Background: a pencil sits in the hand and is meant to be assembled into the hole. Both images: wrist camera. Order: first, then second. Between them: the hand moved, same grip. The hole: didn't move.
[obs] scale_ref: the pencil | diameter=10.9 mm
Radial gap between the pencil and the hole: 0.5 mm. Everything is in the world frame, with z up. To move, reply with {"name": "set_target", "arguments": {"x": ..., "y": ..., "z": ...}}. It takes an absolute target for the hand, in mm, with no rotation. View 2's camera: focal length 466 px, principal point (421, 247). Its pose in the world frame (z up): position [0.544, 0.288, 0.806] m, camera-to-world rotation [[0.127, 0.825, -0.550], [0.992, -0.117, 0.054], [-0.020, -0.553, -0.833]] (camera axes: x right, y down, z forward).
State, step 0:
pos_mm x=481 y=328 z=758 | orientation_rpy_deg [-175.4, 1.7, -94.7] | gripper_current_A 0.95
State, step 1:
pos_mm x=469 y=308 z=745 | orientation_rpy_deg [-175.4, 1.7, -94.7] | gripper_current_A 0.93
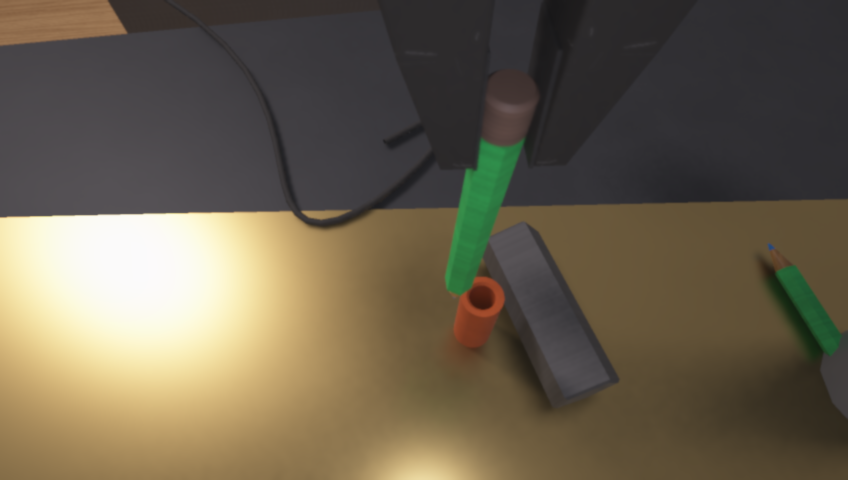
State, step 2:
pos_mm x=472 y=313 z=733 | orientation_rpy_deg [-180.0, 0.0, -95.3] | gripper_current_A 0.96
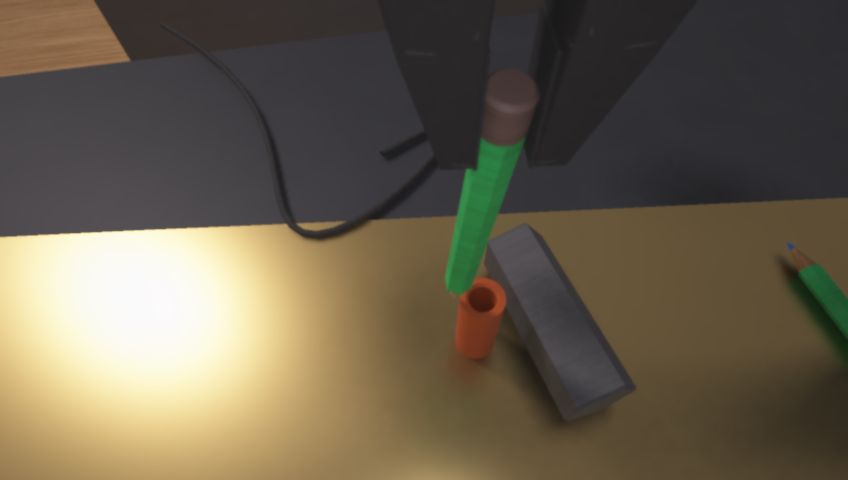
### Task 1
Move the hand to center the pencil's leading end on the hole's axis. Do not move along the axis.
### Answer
{"name": "set_target", "arguments": {"x": 473, "y": 325, "z": 733}}
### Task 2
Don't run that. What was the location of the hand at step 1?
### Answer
x=469 y=308 z=745
